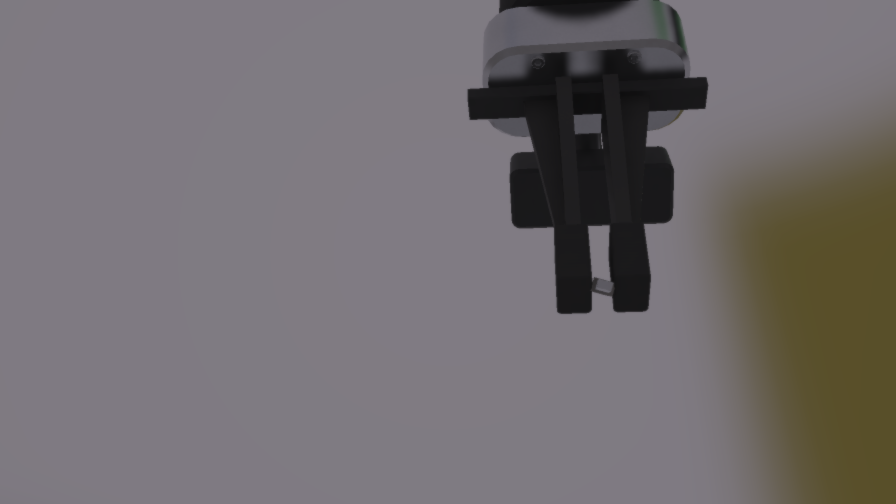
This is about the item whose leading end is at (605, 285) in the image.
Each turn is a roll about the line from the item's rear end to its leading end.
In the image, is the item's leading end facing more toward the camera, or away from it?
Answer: toward
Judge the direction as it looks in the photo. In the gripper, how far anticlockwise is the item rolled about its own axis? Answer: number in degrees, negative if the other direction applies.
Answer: -18
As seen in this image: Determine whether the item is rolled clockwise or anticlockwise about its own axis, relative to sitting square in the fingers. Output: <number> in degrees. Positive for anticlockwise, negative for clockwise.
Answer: -18
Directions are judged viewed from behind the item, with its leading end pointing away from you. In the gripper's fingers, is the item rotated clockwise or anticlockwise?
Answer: anticlockwise
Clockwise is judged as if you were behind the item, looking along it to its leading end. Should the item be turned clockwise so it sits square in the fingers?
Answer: yes
